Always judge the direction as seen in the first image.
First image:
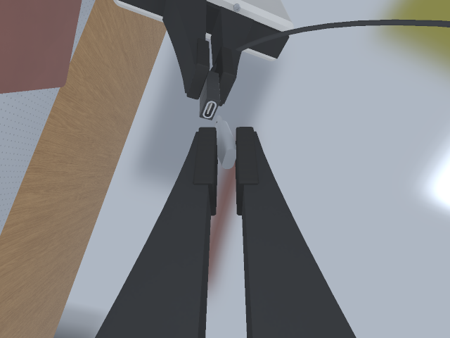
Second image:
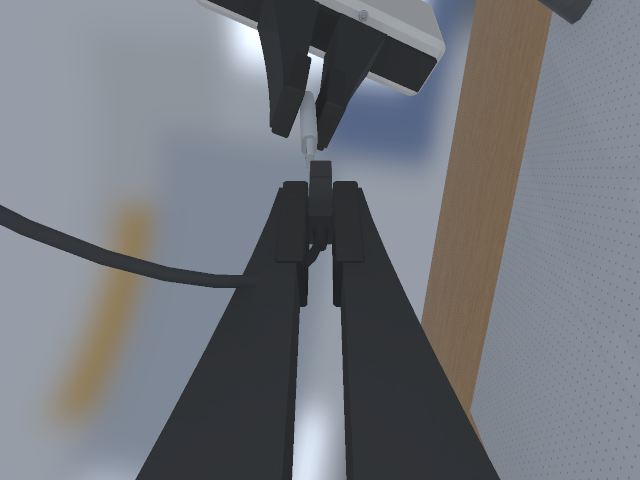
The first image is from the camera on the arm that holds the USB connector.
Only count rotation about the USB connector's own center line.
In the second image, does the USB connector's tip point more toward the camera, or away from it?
Toward
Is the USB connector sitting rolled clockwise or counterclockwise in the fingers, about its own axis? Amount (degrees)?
Clockwise, 15.9°
